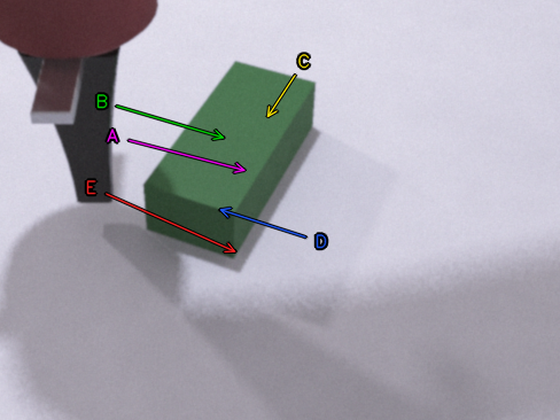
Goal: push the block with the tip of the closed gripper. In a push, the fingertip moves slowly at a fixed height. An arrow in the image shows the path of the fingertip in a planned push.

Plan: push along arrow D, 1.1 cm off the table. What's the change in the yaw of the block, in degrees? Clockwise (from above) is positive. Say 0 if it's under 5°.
20
